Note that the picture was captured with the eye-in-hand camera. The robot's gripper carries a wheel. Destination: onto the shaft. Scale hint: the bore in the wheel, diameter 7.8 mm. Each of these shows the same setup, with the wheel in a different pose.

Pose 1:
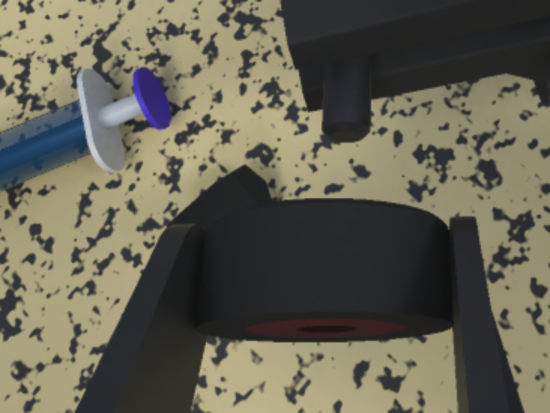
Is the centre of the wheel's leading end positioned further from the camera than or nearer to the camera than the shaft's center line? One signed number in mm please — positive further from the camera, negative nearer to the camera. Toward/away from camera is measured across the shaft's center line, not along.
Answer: 0.4

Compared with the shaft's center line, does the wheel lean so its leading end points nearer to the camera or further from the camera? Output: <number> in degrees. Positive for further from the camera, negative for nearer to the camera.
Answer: 0.0

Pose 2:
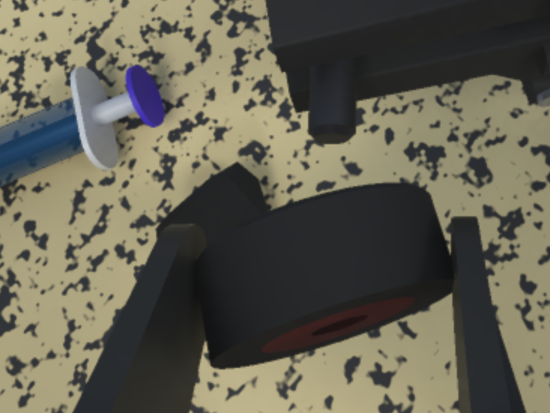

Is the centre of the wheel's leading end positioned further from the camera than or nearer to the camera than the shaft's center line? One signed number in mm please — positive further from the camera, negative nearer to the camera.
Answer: -0.9

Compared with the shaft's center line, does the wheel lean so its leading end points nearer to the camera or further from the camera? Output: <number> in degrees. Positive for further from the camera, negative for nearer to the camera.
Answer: 2.3

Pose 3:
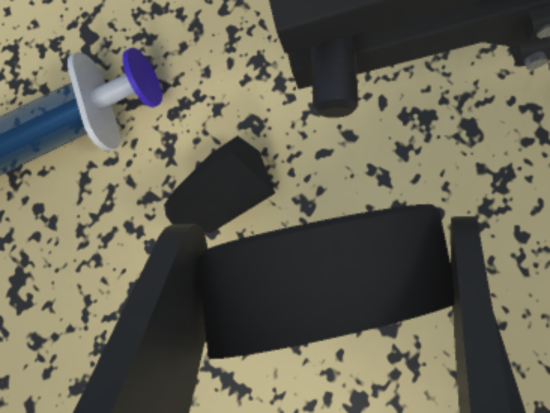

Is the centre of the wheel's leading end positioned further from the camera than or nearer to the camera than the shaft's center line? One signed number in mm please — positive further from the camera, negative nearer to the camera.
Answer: -6.9

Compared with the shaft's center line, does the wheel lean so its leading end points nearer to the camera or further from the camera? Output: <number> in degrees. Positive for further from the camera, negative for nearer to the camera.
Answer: -6.4

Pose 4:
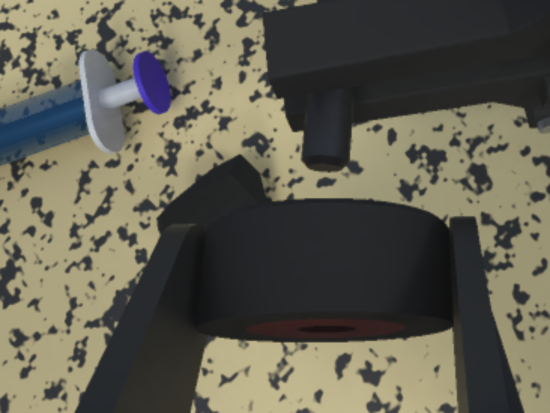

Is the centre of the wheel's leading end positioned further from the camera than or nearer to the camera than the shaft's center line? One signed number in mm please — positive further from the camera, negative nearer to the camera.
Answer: -3.7

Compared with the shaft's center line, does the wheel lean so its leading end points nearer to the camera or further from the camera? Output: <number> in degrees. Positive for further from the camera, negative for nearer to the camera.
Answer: 3.9

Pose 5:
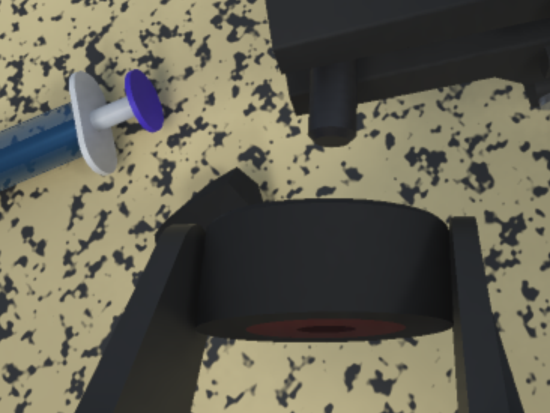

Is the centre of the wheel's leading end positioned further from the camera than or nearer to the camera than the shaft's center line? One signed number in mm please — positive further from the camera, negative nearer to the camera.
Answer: 0.0

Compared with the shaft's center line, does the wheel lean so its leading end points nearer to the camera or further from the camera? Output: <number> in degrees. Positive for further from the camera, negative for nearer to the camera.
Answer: 0.0

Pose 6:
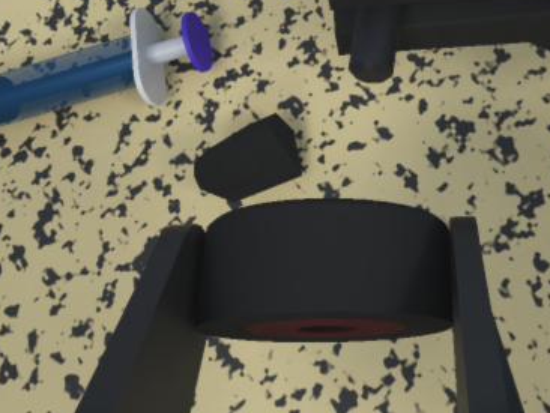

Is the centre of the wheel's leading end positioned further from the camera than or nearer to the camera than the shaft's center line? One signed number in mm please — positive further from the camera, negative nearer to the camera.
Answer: -2.9

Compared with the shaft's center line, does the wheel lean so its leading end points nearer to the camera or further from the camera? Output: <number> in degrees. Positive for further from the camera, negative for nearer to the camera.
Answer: 0.9

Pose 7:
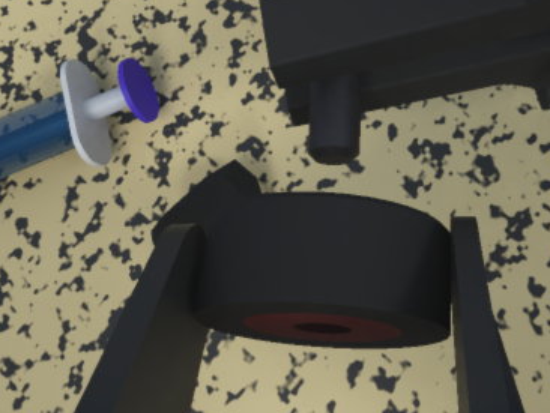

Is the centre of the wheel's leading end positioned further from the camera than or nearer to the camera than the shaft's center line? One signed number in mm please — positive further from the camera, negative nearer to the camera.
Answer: 4.8

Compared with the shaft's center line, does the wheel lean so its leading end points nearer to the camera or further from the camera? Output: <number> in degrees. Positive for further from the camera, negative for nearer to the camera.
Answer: 5.6

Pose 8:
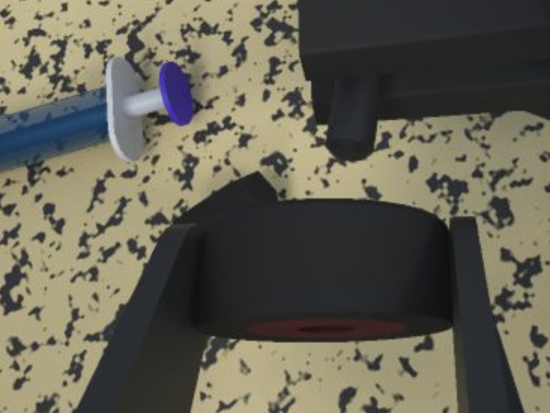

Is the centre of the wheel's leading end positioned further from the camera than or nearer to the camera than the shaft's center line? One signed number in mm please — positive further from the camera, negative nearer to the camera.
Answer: 1.2

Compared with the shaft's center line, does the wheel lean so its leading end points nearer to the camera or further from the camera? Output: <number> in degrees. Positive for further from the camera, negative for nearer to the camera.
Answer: -1.0
